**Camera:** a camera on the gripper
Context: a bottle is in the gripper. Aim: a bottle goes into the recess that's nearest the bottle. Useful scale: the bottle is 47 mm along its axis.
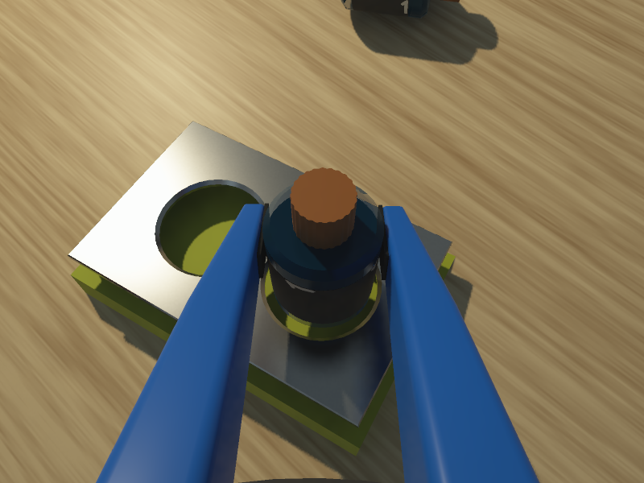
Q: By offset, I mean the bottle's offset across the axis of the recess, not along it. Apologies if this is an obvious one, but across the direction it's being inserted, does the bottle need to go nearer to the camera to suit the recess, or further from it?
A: further
